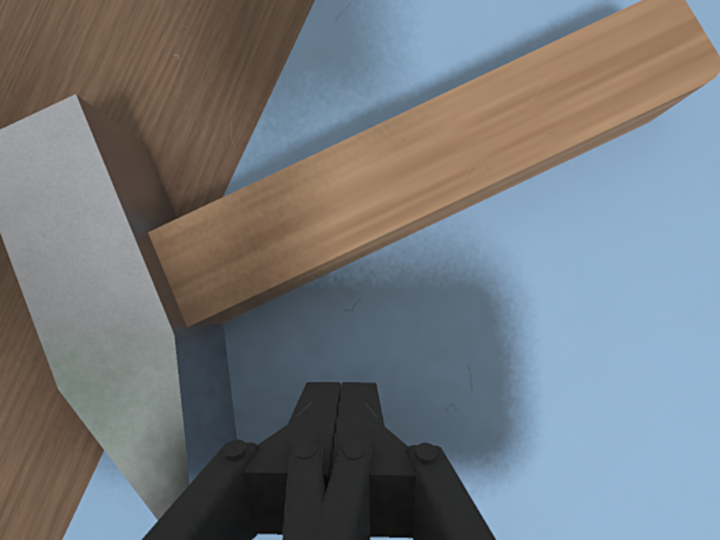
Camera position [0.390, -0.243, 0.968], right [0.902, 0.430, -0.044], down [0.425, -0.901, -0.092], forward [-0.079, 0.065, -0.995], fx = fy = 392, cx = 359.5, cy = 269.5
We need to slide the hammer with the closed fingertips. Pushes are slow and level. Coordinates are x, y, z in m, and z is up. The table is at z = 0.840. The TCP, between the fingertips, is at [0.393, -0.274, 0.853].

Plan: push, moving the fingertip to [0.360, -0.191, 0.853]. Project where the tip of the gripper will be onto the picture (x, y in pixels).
[361, 110]

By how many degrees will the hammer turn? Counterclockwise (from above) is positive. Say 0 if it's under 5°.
32
